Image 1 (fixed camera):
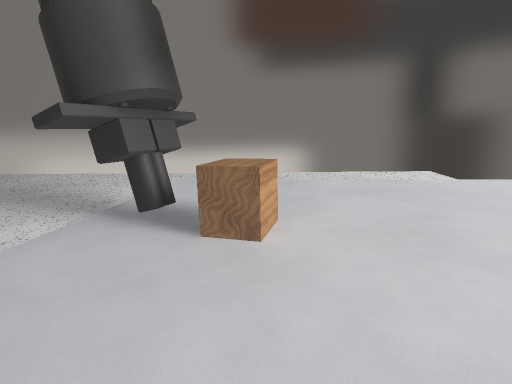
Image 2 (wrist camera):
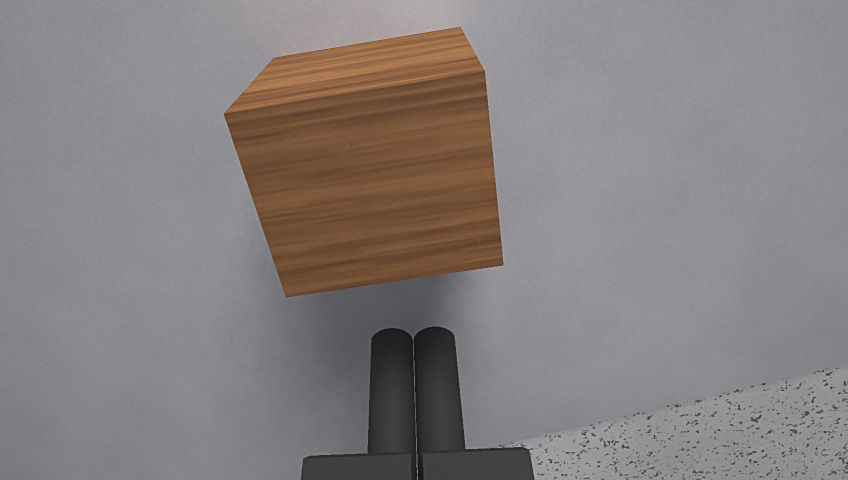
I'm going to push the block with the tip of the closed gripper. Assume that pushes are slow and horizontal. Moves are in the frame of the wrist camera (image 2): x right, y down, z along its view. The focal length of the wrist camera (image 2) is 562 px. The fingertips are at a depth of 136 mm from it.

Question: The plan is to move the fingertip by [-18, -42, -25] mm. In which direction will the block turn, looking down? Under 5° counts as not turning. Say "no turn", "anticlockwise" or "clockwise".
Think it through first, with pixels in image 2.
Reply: The push goes from [413, 347] to [318, 161].
In image 2, it goes mostly up.
The center of mass is at [379, 152]. Projected to the push's height, it's at [380, 134].
The push's line passes left of the center of mass.
Pushing up, left of the center of mass, turns it clockwise.
Answer: clockwise

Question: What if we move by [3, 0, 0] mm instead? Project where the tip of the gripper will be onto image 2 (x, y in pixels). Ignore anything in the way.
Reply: [426, 347]

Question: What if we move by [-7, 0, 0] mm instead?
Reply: [384, 346]

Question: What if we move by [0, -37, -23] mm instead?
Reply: [411, 186]
